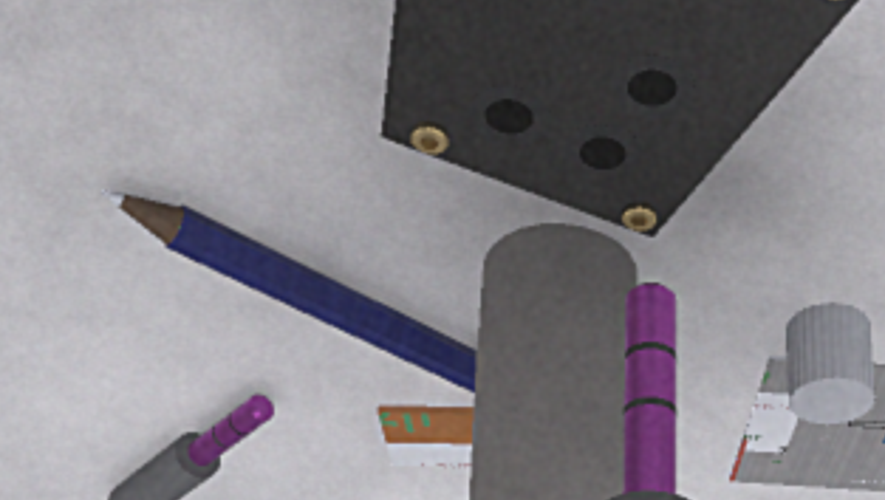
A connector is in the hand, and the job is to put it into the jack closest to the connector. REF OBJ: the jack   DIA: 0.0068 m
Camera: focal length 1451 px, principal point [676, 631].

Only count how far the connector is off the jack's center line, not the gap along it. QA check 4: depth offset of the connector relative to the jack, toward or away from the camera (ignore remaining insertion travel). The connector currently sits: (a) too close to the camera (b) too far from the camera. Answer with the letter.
a
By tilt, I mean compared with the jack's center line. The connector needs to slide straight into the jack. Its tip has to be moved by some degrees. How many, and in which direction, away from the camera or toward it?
4 degrees, away from the camera.
